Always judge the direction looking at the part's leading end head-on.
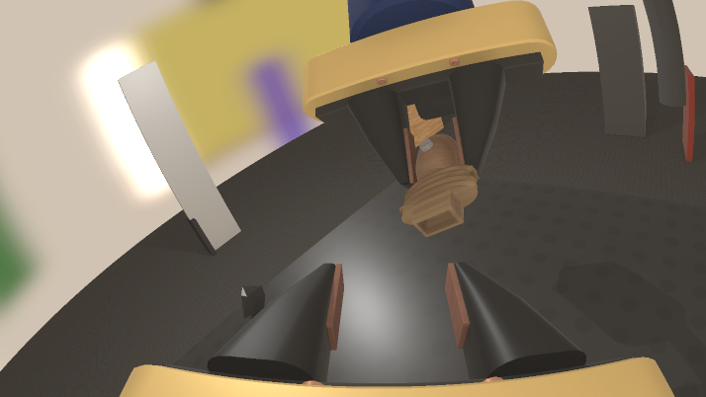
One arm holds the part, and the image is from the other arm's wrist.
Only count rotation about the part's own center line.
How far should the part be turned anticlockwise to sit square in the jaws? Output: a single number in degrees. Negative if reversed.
-18
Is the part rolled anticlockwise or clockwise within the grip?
Anticlockwise
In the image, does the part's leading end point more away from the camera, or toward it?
Toward
